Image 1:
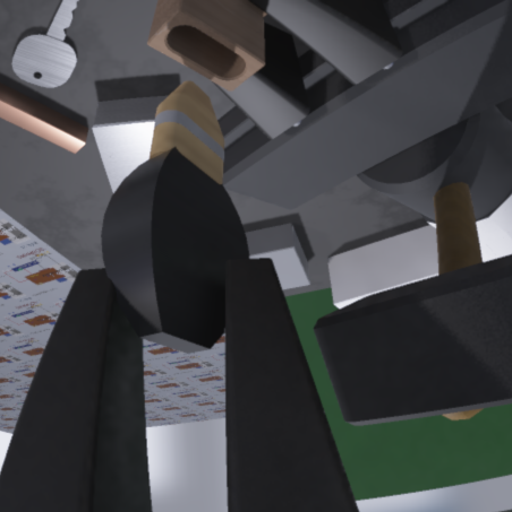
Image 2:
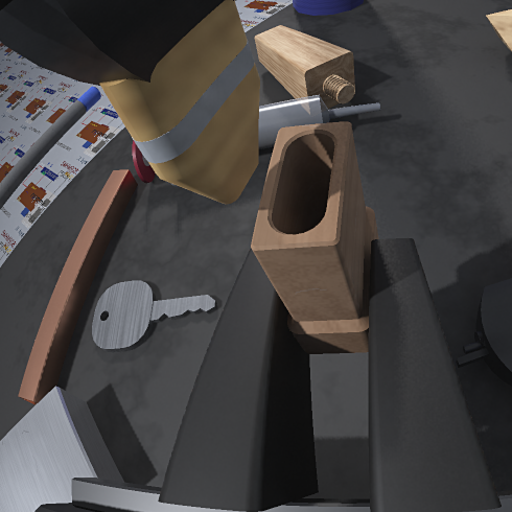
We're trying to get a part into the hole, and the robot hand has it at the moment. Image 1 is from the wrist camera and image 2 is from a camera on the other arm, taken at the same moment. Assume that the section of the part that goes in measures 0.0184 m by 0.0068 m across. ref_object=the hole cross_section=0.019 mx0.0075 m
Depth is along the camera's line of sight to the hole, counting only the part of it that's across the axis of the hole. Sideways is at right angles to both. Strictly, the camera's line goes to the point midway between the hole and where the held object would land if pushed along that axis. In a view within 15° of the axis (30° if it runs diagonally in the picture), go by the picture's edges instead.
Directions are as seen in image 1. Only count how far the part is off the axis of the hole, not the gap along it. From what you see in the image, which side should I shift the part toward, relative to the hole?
The right
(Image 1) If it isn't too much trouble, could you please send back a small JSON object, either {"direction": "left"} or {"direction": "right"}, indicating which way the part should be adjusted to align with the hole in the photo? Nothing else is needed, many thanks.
{"direction": "right"}
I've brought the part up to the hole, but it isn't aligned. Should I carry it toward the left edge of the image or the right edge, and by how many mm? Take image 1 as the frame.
The right edge, 1.5 mm
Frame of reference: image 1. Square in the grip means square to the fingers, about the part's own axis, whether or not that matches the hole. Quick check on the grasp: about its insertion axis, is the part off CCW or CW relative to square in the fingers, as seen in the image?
CCW
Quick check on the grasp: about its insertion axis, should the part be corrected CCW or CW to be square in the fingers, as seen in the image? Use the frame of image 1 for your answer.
CW
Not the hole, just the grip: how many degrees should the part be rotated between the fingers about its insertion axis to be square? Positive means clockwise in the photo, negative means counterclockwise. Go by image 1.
29°
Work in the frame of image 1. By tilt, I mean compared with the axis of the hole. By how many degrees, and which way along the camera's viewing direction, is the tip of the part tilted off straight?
2° toward the camera
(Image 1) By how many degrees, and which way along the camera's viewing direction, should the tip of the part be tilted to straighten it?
2° away from the camera
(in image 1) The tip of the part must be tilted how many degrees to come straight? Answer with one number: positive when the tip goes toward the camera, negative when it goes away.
-2°
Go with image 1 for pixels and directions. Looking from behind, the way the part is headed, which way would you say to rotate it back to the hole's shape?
Counterclockwise.
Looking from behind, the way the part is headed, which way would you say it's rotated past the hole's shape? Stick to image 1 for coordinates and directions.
Clockwise.
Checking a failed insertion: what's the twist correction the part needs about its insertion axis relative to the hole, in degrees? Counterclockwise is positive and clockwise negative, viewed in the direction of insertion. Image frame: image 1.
16°
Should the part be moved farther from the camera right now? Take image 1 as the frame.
No
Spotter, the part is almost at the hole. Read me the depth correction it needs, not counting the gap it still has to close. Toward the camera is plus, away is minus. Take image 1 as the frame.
+8.0 mm
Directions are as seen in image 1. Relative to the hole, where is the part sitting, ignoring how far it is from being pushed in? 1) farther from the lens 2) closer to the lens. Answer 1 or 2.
1
